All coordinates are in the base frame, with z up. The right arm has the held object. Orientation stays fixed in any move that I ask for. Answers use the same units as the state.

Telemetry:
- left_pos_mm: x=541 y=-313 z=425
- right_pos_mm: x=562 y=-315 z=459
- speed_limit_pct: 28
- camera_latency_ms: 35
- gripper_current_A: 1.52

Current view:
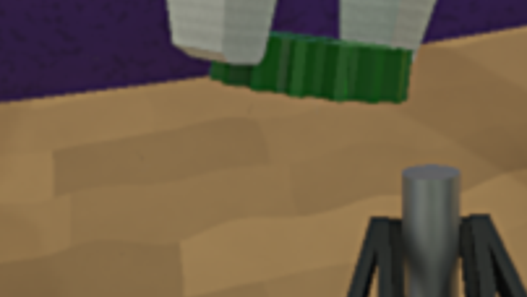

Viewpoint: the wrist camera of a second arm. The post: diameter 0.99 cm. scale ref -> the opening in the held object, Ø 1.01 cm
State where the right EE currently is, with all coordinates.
x=562 y=-315 z=459

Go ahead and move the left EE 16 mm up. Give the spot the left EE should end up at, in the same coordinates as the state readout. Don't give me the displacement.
x=541 y=-313 z=441

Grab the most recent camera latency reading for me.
35 ms
